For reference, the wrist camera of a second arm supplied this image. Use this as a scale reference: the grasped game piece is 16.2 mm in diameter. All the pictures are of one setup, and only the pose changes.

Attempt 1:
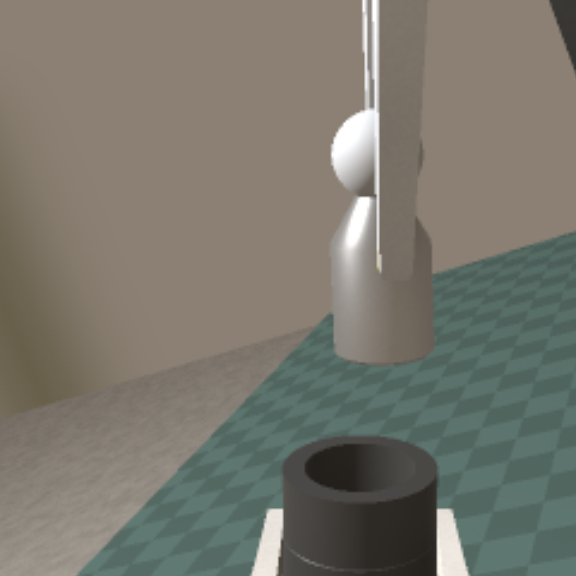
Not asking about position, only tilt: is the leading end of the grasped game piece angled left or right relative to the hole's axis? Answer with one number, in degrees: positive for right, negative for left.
2
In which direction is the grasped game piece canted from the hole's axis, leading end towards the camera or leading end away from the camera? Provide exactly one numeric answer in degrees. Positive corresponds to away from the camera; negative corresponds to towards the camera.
-1
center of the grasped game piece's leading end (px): (384, 350)

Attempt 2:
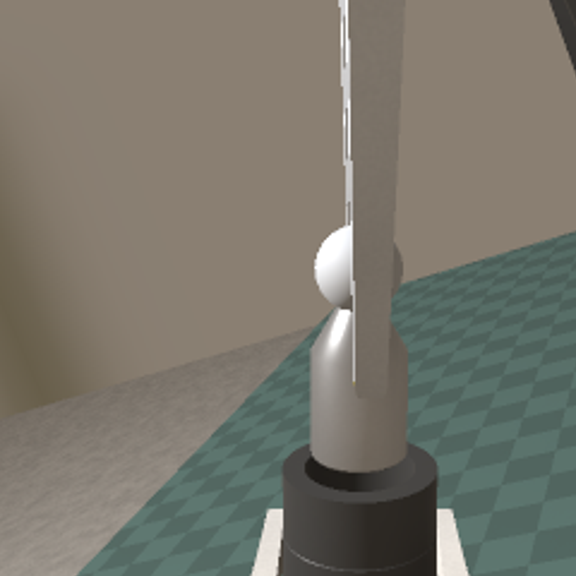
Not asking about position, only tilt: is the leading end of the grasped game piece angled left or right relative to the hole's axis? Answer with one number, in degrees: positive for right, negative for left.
0
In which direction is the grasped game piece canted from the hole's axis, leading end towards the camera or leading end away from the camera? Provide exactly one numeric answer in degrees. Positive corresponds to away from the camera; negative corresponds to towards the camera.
0
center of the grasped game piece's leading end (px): (359, 453)

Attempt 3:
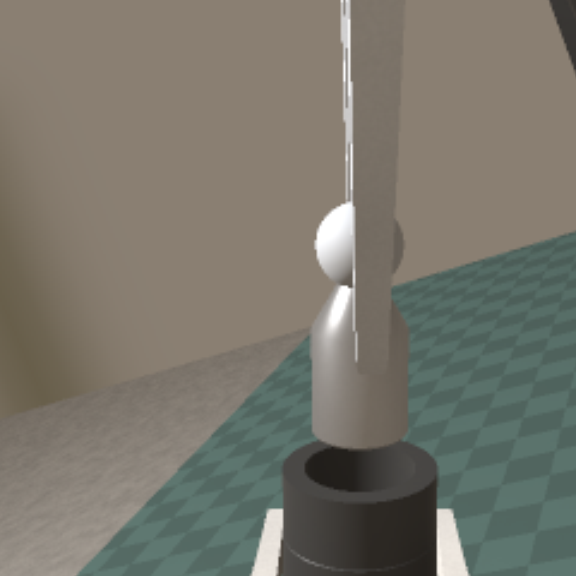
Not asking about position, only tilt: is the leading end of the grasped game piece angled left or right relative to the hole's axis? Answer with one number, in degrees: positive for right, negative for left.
0
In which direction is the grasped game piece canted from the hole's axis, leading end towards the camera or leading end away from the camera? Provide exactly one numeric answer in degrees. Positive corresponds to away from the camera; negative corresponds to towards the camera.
0
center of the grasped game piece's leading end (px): (359, 431)

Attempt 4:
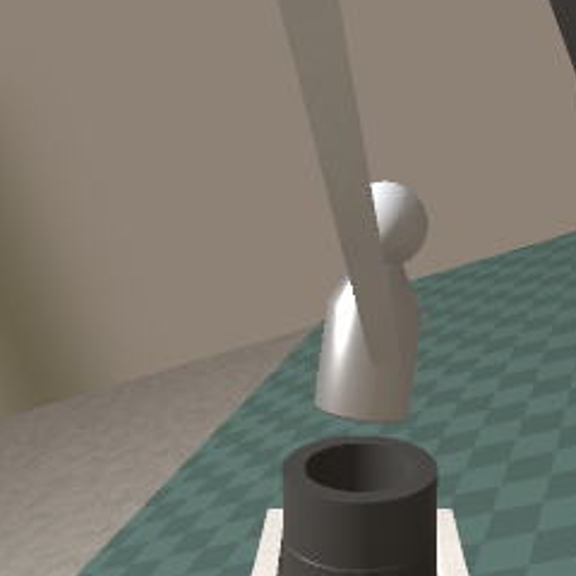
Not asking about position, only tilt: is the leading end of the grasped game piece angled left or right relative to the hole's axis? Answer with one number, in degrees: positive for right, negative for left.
-7
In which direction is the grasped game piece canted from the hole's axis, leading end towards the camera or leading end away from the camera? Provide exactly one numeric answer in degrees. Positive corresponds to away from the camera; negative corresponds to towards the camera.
-8
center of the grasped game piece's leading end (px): (361, 410)

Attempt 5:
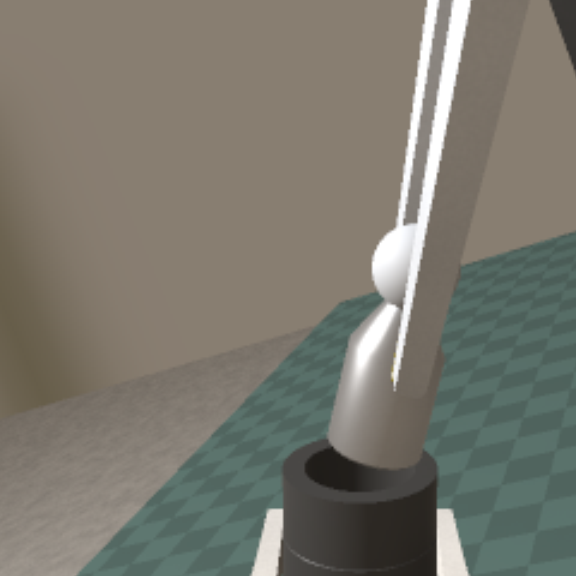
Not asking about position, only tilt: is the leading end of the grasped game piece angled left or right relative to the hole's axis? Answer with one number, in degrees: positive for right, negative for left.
-12
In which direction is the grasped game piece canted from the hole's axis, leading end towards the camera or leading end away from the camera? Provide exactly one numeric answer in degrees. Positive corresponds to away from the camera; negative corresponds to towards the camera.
1
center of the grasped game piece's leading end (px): (373, 447)

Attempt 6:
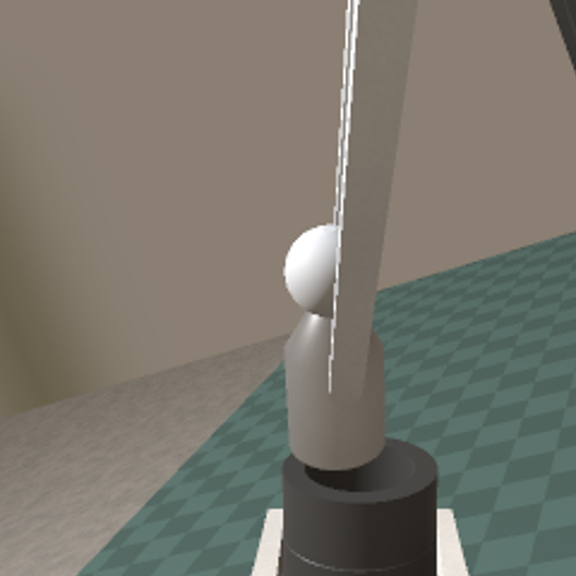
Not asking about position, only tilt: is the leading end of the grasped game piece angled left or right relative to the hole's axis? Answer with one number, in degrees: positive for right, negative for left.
2
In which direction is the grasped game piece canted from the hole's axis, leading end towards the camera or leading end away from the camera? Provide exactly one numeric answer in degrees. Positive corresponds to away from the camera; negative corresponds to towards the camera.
12
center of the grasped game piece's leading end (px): (337, 442)
